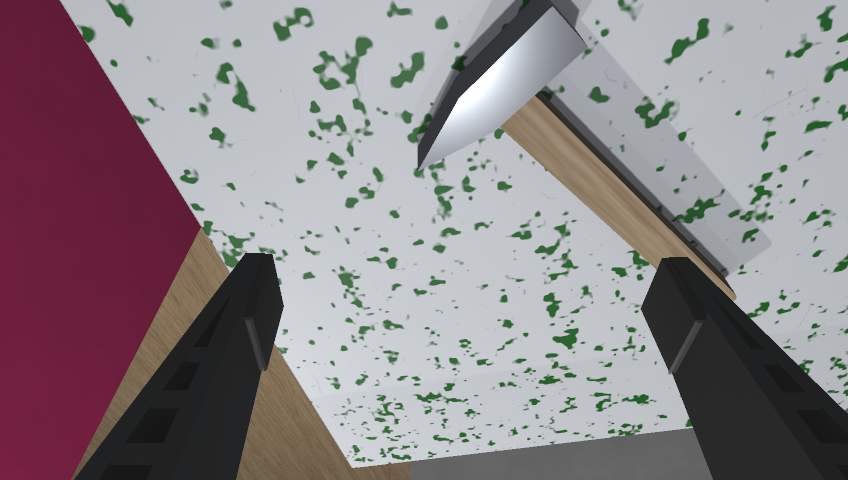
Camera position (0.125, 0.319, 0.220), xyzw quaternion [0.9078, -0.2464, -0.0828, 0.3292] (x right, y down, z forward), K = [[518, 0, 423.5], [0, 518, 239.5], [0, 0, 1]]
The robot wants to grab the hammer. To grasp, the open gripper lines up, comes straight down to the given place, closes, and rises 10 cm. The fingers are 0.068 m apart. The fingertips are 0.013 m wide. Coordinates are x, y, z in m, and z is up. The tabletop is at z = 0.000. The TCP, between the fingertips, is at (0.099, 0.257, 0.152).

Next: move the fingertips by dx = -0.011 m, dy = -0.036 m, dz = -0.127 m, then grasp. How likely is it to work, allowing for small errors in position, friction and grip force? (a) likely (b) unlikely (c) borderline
b

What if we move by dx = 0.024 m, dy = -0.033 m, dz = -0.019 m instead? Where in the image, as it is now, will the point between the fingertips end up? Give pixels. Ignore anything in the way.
(617, 273)

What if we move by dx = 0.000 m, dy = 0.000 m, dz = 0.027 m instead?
(479, 412)
